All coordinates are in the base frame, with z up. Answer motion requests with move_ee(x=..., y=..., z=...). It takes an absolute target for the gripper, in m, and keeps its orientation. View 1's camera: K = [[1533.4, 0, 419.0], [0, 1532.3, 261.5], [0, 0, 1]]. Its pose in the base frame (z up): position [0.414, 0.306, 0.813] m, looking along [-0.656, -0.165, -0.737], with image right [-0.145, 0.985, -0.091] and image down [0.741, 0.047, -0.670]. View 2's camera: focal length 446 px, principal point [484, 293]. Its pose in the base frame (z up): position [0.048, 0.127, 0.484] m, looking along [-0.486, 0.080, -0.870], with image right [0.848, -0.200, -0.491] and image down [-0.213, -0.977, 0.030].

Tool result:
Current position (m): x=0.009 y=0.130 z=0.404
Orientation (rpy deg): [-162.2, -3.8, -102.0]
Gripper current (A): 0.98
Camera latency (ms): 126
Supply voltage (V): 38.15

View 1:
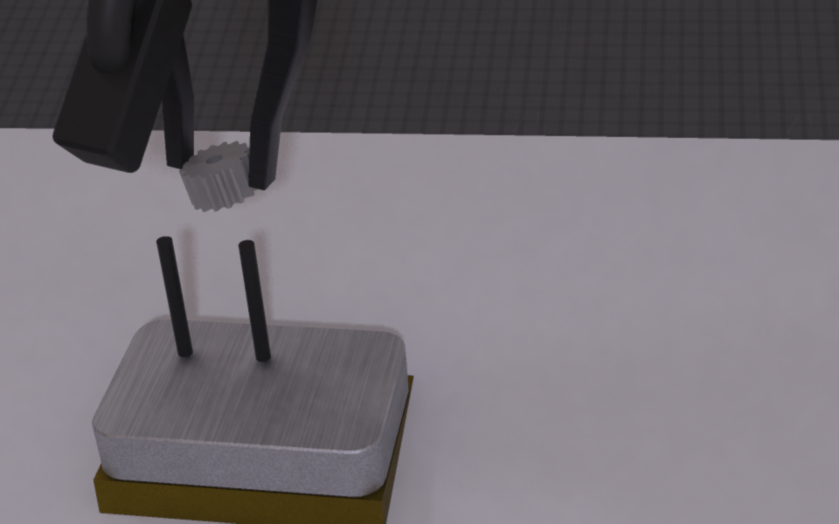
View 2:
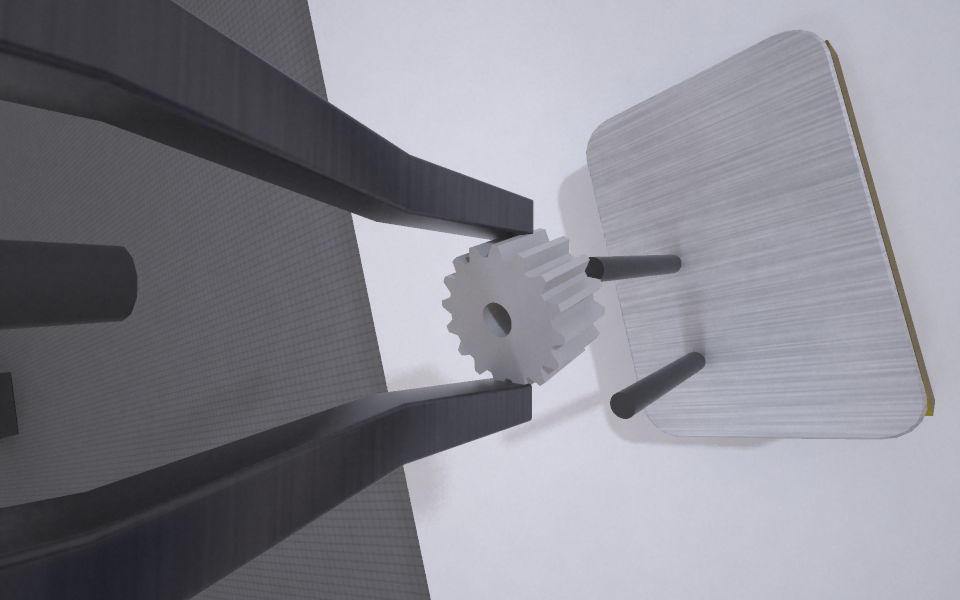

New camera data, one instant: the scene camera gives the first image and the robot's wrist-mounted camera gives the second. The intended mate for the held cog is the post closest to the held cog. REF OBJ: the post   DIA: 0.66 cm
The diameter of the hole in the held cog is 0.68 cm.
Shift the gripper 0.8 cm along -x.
move_ee(x=0.001, y=0.130, z=0.404)

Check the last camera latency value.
126 ms
